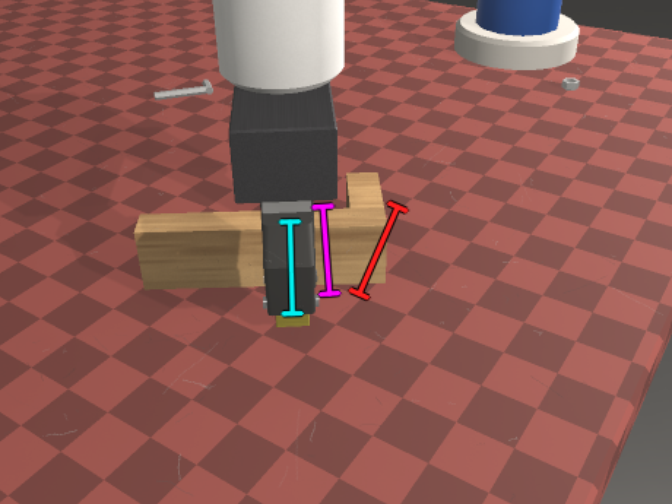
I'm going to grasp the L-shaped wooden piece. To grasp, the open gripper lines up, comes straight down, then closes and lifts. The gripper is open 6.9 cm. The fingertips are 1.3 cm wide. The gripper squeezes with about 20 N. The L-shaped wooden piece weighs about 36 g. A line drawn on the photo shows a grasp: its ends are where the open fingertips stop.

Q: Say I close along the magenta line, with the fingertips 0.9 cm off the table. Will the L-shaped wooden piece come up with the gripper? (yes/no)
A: yes
